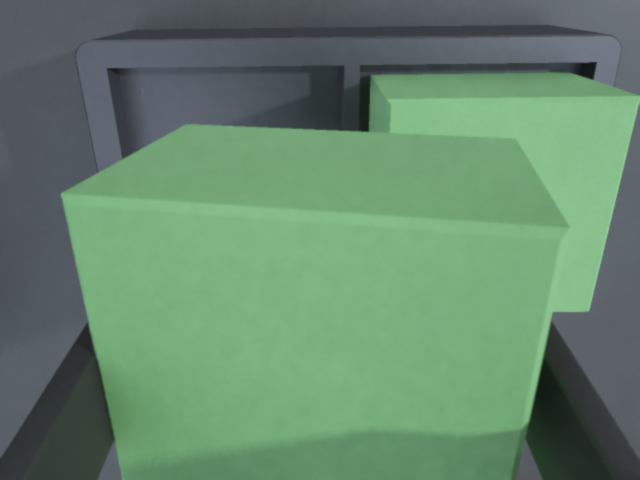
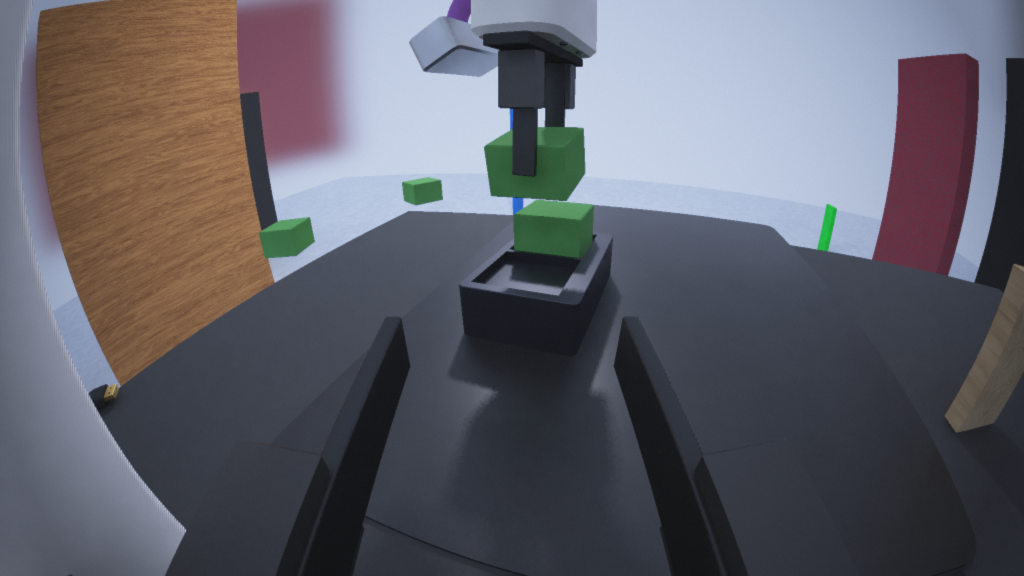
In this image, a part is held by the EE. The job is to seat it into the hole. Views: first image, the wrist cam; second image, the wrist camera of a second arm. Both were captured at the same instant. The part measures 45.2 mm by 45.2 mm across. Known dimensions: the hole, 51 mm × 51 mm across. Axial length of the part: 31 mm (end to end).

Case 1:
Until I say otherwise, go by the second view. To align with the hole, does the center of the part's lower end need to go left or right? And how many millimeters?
Left, 7 mm
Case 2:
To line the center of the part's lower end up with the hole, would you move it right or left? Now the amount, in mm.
Left, 7 mm
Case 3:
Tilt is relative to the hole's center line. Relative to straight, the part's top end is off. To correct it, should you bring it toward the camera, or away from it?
away
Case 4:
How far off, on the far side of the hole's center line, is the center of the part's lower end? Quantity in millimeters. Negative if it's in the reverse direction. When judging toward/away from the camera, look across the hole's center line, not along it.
+22
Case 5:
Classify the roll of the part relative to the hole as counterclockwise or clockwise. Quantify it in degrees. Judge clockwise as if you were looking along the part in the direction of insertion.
Clockwise, 1°
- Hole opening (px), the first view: (234, 179)
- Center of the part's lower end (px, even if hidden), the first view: (340, 274)
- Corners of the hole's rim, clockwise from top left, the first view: (106, 68), (344, 65), (342, 273), (142, 276)
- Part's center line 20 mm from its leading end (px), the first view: (317, 351)
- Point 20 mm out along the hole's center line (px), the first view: (221, 212)
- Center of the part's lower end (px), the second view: (540, 184)
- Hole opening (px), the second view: (529, 270)
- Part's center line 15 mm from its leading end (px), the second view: (538, 161)
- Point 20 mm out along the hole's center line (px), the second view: (528, 238)
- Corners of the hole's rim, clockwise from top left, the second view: (470, 281), (506, 251), (581, 260), (558, 295)
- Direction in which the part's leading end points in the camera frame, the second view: [0.11, 0.80, 0.58]
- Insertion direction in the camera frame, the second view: [0.03, 0.90, 0.44]
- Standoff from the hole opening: 47 mm
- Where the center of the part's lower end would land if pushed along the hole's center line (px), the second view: (541, 256)
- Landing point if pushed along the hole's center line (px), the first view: (331, 177)
